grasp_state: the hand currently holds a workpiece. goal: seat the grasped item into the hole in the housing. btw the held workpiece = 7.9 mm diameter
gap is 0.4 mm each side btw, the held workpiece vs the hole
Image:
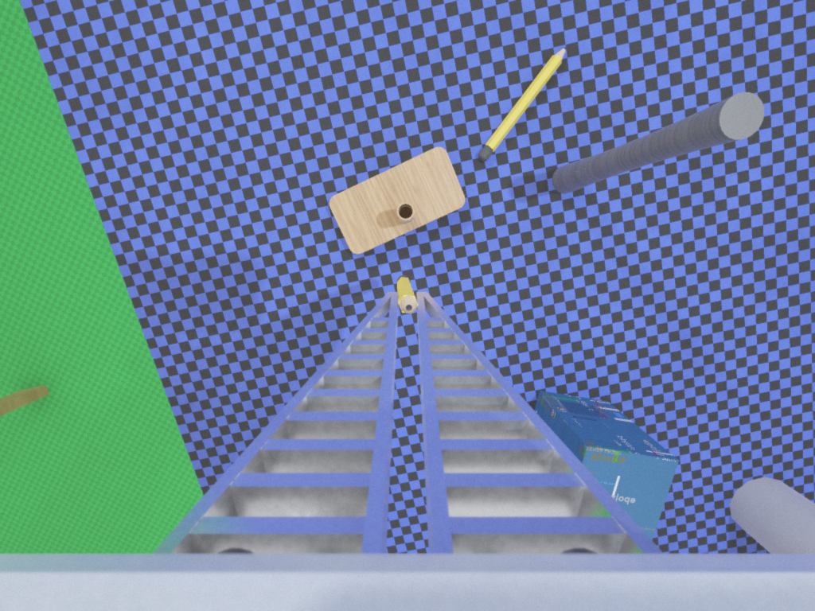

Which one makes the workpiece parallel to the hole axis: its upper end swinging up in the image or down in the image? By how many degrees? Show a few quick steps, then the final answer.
Bottom at [403, 281]
50 mm back along its center line: [405, 293]
If it were straight, that would be at [402, 294]
The difference has a component of 1.6 px up in the image
At about 2.13 px/mm, that's 1.6 / 2.13 = 0.8 mm
Its upper end leans asin(0.8 / 50) = 1° that way, so its bottom points down in the image
Answer: Down, 1°

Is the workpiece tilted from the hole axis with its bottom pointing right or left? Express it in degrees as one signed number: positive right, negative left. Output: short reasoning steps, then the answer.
Bottom at [403, 281]
50 mm back along its center line: [405, 293]
If it were straight, that would be at [402, 294]
The difference has a component of 3.8 px right
At about 2.15 px/mm, that's 3.8 / 2.15 = 1.8 mm
Its upper end leans asin(1.8 / 50) = 2° that way, so its bottom points left
Answer: -2

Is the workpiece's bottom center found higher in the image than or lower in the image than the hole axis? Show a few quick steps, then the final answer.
Bottom at [403, 281], hole at [405, 211]
Gap along the axis ≈ 7.4 mm
Pushed straight in, it lands at [403, 280]
Its miss has a component of 68.8 px down in the image
Scale that way ≈ 1.66 px/mm
Offset = 68.8 / 1.66 = 41.4 mm
Answer: Lower
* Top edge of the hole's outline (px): [405, 203]
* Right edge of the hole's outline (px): [412, 211]
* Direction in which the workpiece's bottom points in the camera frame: [-0.03, -0.17, 0.98]
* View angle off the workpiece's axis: 6°
